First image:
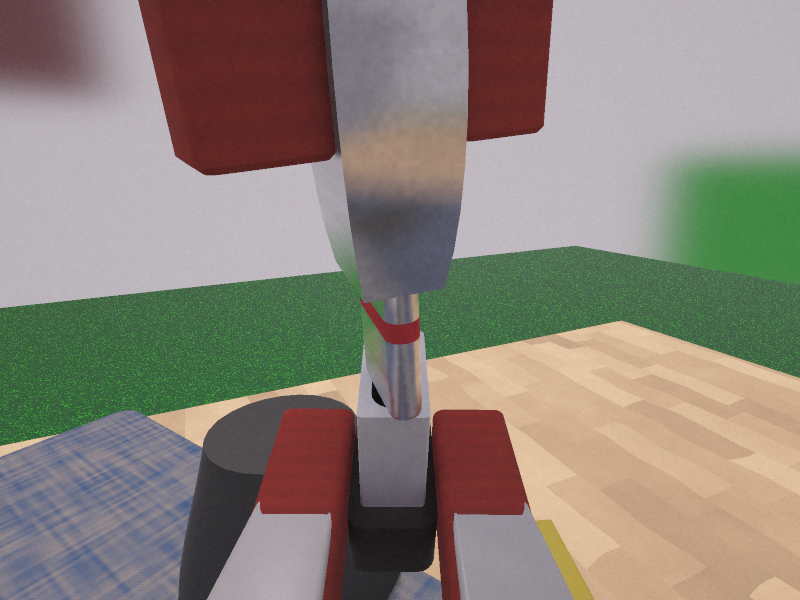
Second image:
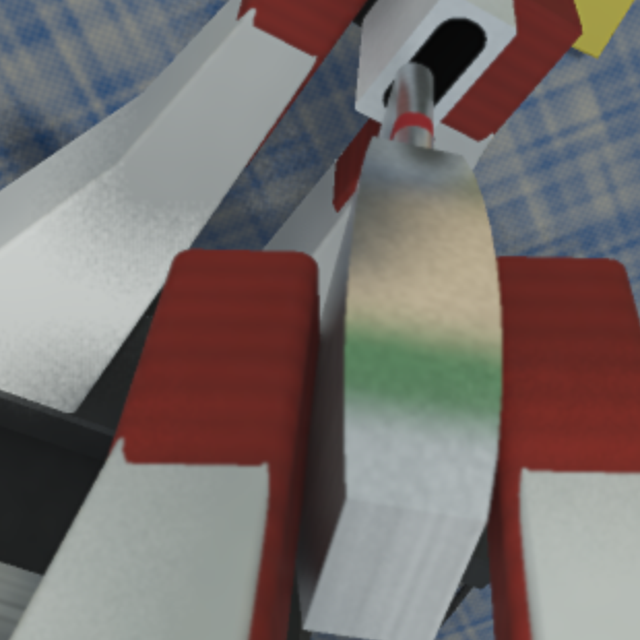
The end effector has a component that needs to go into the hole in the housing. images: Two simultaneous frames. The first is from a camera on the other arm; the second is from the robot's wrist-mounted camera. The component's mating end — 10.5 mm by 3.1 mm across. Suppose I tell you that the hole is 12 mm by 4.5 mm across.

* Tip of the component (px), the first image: (392, 389)
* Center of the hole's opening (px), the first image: (394, 369)
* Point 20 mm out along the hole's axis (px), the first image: (395, 187)
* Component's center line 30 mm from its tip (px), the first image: (370, 46)
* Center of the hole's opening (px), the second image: (433, 70)
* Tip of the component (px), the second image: (403, 112)
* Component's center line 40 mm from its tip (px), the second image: (391, 547)
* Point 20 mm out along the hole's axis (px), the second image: (435, 248)
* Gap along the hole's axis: 1.1 mm
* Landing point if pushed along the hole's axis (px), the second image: (403, 104)
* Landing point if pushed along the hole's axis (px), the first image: (392, 397)

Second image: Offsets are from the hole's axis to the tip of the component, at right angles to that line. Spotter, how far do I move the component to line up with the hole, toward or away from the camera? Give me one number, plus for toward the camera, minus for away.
+3.7 mm

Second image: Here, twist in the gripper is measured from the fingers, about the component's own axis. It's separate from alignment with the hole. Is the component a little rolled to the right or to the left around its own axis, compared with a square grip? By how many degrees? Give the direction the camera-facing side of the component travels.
Right, 13°

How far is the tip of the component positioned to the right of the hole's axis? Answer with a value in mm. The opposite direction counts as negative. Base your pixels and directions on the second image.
-2.6

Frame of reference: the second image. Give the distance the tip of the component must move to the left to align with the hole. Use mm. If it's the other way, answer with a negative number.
-2.6

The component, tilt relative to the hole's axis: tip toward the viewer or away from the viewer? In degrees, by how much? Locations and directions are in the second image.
Away, 7°

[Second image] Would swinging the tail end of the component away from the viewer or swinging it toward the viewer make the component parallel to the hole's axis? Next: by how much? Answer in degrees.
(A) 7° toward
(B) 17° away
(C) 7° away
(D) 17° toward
C

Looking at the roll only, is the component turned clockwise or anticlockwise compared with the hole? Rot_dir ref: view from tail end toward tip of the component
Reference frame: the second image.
Anticlockwise

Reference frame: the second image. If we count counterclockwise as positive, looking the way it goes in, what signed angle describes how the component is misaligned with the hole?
19°
